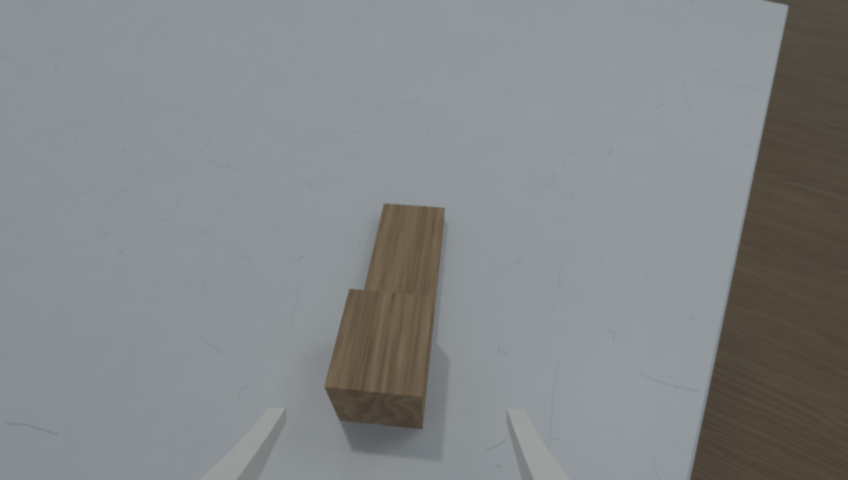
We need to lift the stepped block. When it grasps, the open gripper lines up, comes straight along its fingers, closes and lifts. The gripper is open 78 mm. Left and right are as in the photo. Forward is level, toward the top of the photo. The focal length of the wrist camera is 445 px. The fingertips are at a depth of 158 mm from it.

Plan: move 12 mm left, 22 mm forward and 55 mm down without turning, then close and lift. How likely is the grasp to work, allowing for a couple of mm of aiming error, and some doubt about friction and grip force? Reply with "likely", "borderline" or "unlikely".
likely

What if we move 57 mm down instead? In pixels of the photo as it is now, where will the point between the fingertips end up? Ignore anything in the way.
(402, 458)

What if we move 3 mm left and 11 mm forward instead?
(389, 384)
